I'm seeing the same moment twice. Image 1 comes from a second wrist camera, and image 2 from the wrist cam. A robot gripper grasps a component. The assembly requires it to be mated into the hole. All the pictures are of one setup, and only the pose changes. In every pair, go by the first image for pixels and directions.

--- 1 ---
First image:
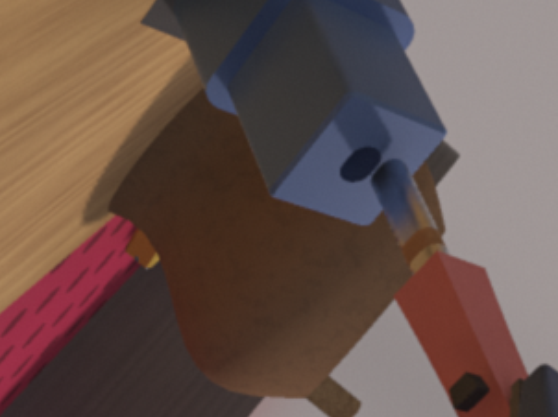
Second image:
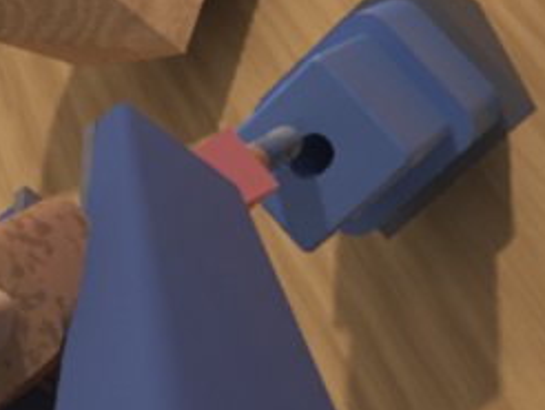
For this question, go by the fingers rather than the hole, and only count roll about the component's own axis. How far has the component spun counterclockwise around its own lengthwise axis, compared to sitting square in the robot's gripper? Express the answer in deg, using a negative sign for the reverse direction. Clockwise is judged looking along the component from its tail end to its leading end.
0
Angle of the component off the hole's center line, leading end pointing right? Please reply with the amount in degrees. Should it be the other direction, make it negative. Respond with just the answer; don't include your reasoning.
0
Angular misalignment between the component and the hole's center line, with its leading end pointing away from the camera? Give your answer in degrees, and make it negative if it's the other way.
0
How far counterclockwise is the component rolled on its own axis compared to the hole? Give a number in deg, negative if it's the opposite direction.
-2
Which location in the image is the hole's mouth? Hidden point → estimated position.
(360, 164)

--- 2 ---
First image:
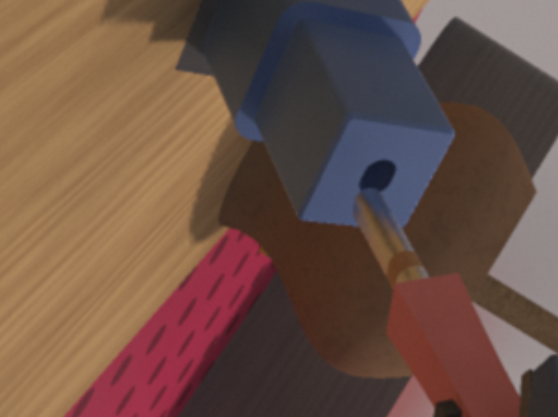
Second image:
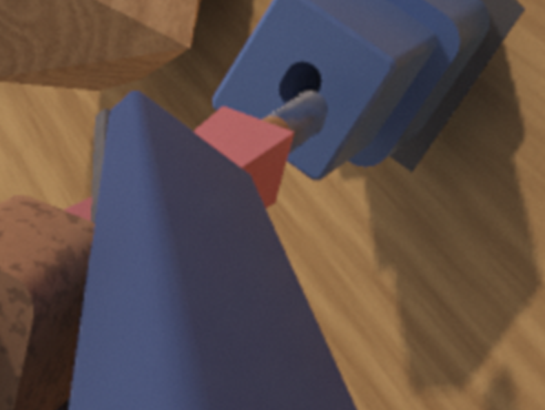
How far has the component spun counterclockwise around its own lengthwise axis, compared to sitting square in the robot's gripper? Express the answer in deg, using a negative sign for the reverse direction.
31
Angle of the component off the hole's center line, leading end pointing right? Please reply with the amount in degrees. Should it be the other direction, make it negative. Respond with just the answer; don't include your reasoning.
-2
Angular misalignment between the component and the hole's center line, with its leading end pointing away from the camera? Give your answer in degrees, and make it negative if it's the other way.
2
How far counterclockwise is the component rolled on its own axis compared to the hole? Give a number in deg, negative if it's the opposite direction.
17
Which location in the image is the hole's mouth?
(377, 177)

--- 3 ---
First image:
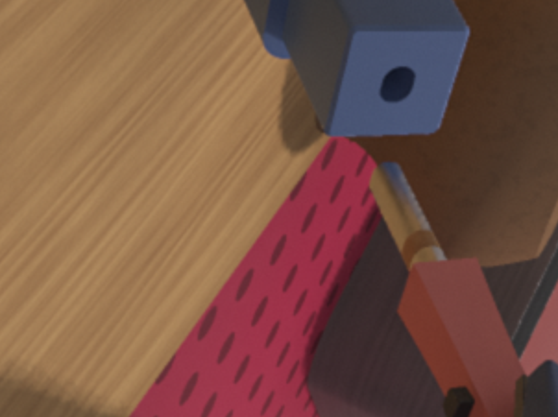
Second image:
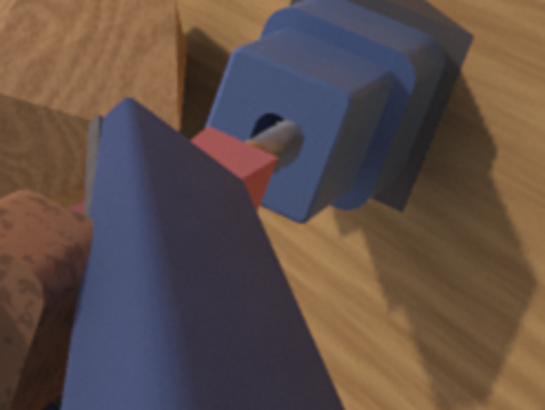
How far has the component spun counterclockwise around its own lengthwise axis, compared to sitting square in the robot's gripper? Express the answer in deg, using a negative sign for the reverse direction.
27
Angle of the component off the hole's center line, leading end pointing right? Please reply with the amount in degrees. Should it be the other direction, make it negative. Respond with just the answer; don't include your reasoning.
0
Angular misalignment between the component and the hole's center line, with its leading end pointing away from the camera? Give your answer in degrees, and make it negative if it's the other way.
0
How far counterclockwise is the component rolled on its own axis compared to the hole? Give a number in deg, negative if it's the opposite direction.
0
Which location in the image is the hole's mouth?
(397, 84)

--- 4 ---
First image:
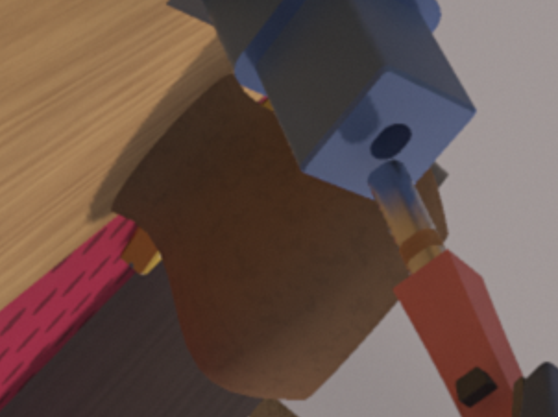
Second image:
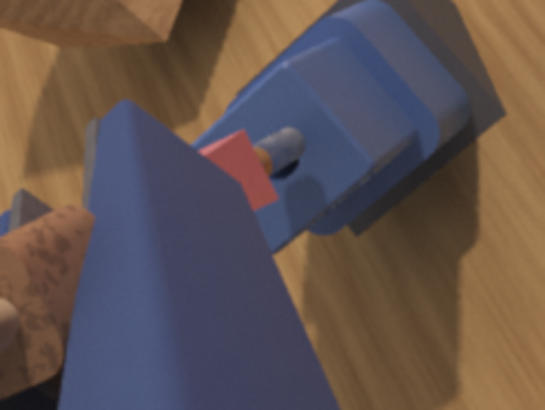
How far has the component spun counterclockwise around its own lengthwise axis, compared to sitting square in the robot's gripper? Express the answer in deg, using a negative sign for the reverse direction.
-15
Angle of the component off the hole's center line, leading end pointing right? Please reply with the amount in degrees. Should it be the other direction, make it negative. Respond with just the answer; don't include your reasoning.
1
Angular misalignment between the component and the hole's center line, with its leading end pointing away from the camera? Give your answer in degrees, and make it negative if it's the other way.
-1
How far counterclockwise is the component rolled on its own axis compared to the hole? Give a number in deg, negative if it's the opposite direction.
-15
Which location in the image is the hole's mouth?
(390, 141)

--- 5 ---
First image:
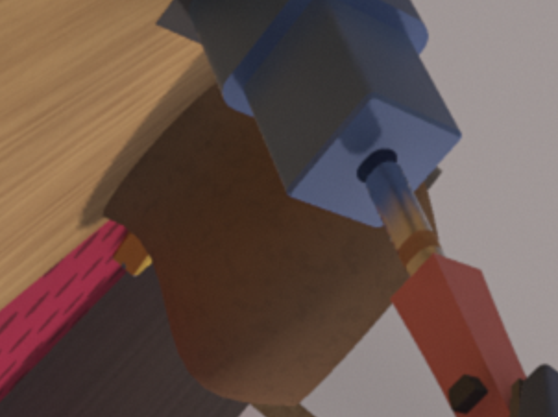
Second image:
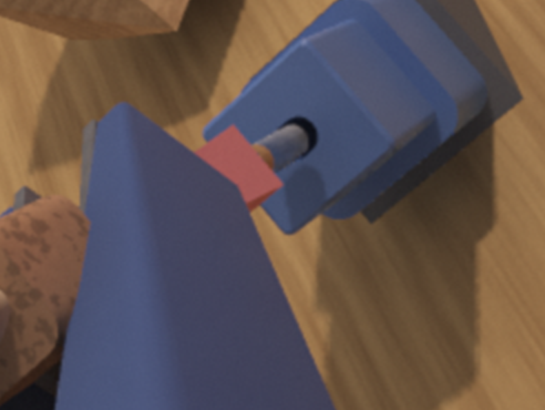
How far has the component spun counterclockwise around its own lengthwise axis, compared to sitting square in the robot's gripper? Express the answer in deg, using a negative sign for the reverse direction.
0
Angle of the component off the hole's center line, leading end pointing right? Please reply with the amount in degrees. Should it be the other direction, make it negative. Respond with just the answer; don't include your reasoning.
0
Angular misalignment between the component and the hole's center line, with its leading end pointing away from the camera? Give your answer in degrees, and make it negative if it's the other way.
0
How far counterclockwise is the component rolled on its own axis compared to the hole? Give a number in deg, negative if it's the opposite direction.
0
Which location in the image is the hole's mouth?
(376, 166)

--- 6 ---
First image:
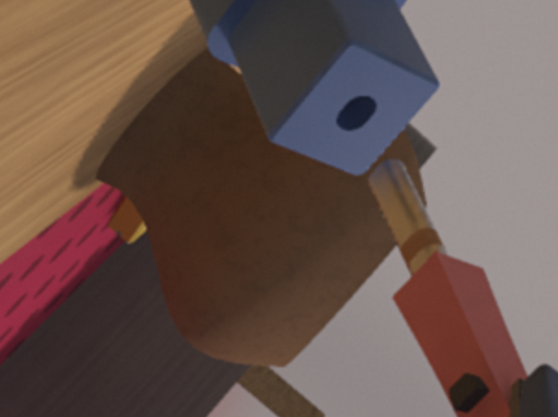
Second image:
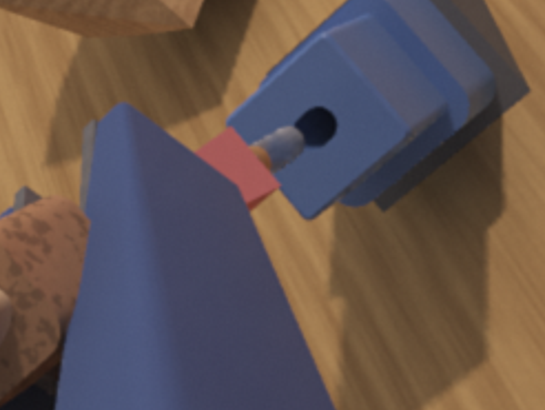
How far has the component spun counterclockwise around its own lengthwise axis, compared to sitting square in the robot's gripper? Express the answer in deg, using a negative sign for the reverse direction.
0
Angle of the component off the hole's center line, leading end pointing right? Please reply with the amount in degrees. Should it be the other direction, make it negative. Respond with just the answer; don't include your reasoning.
0
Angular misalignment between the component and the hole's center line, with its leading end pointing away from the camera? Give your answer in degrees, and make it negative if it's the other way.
0
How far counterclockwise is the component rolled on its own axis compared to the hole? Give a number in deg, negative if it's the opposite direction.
0
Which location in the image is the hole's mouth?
(356, 113)
